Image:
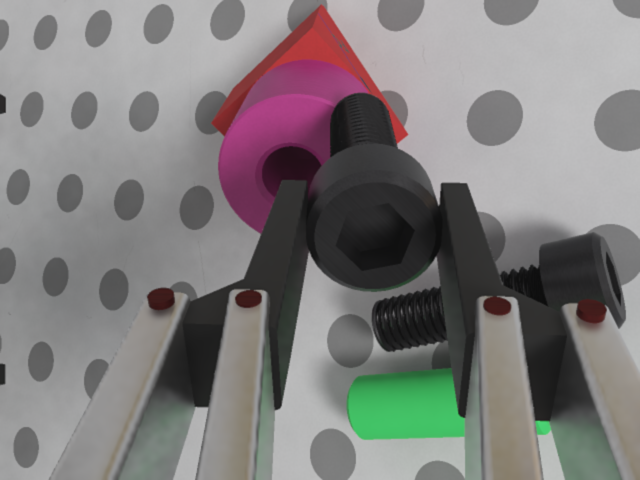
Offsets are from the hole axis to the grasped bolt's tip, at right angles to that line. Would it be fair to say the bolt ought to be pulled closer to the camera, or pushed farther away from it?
pushed
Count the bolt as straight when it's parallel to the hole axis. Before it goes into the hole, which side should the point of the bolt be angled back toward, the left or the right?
It should be angled back toward the right.
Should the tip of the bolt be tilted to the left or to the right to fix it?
The tip should be tilted to the right.
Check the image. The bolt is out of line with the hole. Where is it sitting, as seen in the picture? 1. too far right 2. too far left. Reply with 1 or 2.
1
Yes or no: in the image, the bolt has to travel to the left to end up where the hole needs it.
Yes
